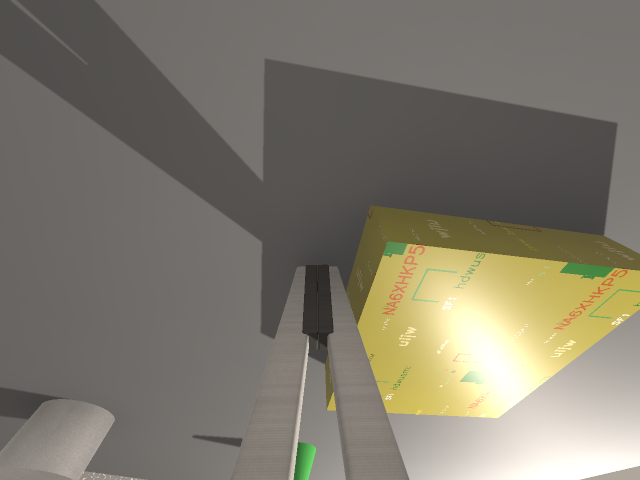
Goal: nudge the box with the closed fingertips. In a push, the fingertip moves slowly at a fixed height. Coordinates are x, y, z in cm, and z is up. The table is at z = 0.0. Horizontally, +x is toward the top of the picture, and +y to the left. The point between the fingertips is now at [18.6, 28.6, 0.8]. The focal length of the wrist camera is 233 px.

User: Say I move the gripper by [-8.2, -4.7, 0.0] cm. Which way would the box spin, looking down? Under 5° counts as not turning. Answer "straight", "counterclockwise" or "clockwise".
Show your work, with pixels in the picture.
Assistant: The push goes from [317, 273] to [383, 358].
In the picture, it goes mostly down.
The center of mass is at [447, 334]. Projected to the push's height, it's at [441, 322].
The push's line passes left of the center of mass.
Pushing down, left of the center of mass, turns it counterclockwise.
Answer: counterclockwise
